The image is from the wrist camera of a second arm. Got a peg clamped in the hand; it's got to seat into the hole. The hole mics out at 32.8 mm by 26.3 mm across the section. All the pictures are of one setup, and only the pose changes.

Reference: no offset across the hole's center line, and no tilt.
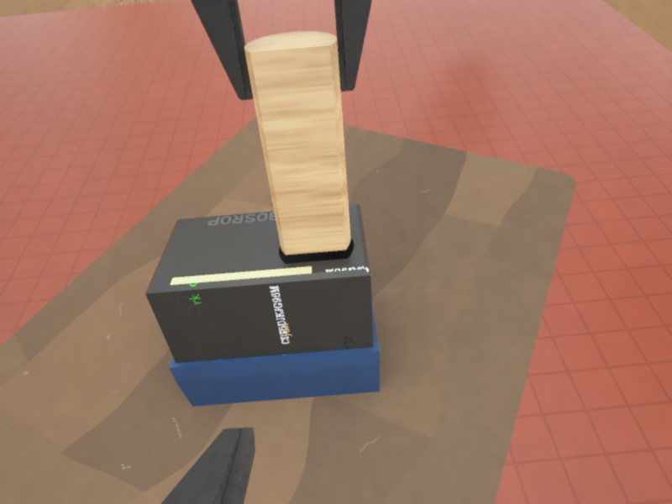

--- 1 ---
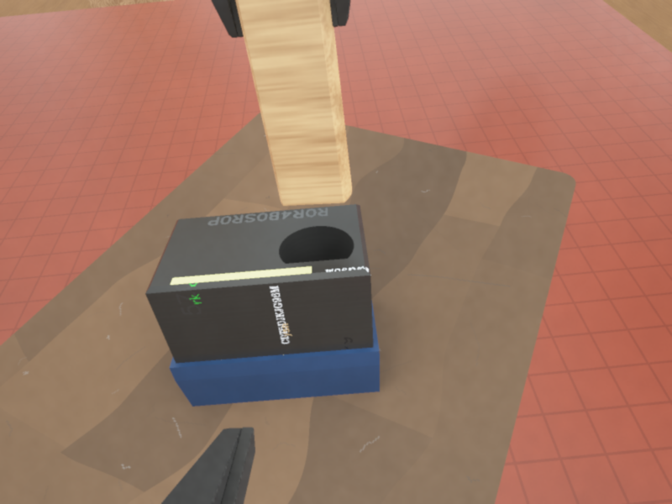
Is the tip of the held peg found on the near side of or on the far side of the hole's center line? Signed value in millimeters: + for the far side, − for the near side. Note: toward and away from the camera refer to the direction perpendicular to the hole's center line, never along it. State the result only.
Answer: +7.0

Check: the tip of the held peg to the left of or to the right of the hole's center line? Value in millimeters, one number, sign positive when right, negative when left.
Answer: +2.6

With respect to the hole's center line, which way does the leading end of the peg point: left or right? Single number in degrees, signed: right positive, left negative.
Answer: +3

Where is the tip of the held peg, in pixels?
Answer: [316, 193]

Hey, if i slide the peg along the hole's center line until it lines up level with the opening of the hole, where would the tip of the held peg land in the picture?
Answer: [321, 237]

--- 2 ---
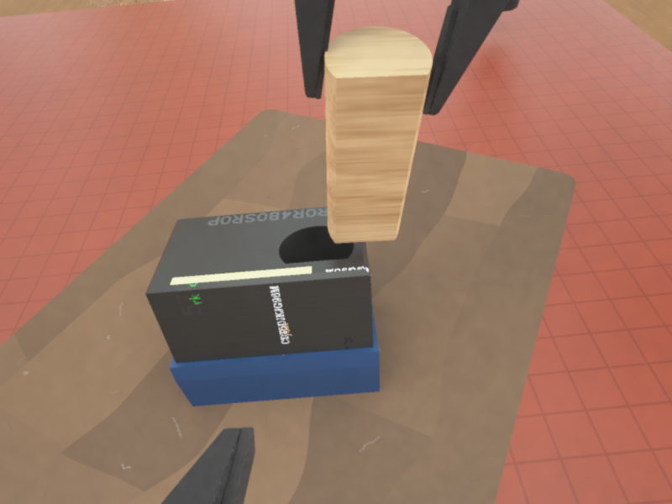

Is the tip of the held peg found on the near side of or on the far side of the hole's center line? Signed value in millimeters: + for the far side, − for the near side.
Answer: +1.6

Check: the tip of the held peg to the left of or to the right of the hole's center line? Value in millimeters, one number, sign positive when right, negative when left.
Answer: +20.9

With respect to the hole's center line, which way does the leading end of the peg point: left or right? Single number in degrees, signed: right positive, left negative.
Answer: -3

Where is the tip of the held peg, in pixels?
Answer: [363, 225]

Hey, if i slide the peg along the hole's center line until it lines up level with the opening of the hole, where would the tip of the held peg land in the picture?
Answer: [363, 240]

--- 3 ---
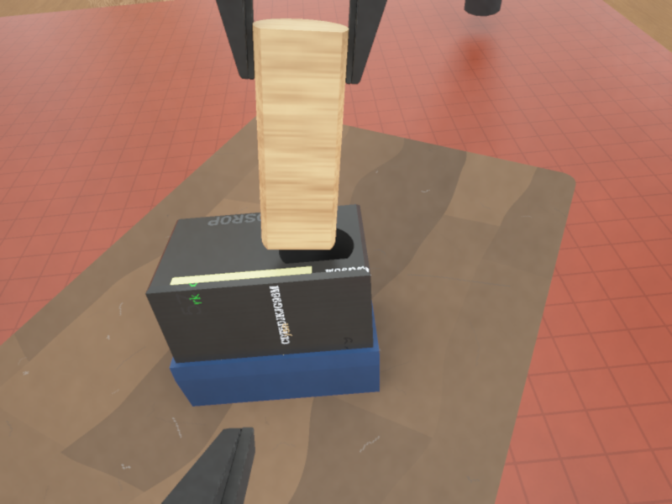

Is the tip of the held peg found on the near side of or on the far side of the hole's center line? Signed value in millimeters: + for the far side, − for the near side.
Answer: -4.4

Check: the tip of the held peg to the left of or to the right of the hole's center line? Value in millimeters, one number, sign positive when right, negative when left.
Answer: -6.8

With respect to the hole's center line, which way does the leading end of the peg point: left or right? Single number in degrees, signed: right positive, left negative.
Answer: -8

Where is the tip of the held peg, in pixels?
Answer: [298, 237]

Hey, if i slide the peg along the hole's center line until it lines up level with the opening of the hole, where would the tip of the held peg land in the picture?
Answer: [301, 255]

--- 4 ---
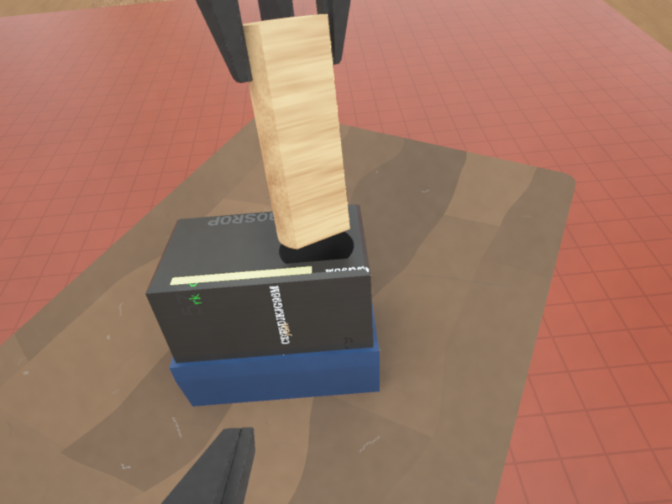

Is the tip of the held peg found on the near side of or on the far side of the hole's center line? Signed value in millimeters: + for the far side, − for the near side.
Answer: -2.1

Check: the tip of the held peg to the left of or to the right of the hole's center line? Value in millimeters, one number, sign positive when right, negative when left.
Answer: -0.2

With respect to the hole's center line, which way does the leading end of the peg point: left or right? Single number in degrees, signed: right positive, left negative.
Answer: +1

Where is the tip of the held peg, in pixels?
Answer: [313, 231]

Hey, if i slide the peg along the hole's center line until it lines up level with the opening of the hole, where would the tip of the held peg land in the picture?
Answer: [316, 250]

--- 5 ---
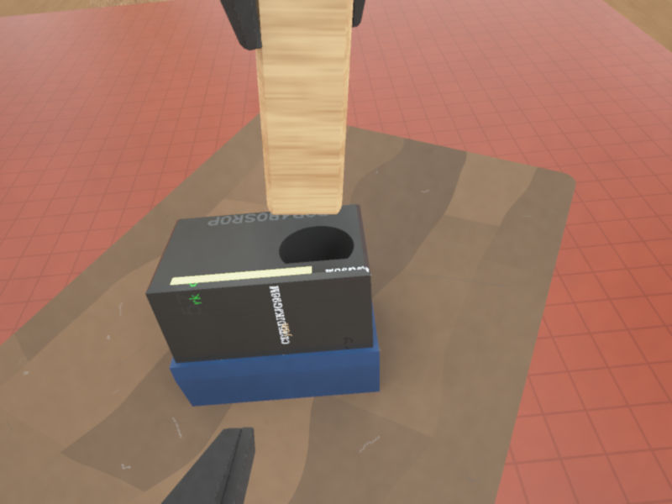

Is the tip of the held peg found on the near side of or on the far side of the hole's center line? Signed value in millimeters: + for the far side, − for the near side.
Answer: +0.5

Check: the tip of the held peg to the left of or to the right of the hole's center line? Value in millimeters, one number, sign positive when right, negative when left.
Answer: -2.4

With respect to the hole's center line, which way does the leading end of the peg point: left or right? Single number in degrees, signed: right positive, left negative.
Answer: -6

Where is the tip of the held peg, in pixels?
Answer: [304, 201]

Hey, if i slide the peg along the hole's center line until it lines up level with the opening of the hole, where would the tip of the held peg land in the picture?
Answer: [310, 247]

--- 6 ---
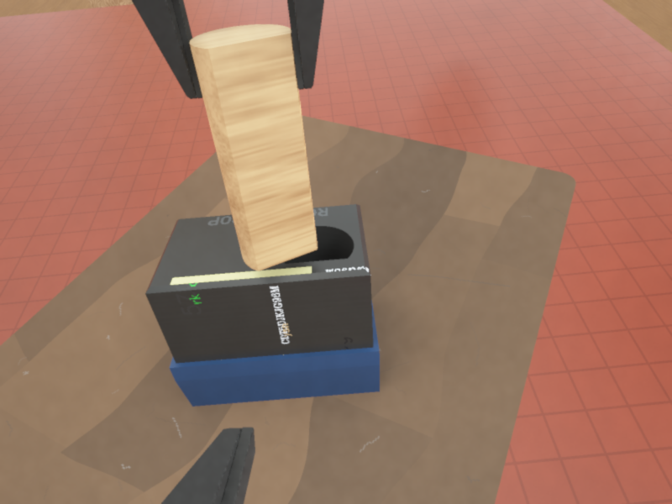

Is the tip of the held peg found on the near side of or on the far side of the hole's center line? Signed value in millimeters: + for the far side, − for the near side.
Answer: -10.1

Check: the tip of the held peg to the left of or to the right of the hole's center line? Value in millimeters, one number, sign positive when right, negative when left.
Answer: -15.1

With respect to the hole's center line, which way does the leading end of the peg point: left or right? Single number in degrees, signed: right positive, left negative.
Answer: 0

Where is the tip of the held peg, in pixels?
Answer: [279, 248]

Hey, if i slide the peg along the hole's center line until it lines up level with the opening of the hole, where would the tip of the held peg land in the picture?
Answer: [283, 266]

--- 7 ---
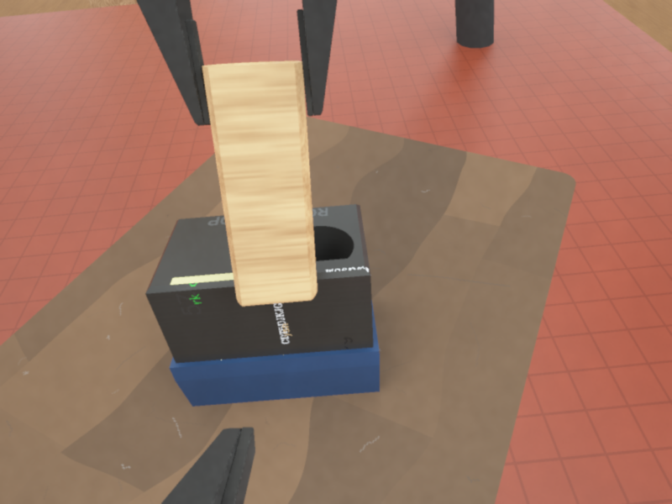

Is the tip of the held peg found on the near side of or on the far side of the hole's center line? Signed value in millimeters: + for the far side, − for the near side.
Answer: -28.8

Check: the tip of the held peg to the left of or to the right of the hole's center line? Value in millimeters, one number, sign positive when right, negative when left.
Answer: -18.4

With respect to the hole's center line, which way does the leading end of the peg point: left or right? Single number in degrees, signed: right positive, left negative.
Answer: -4

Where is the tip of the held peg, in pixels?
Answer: [277, 291]

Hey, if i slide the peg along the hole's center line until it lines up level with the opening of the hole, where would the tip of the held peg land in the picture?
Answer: [278, 298]
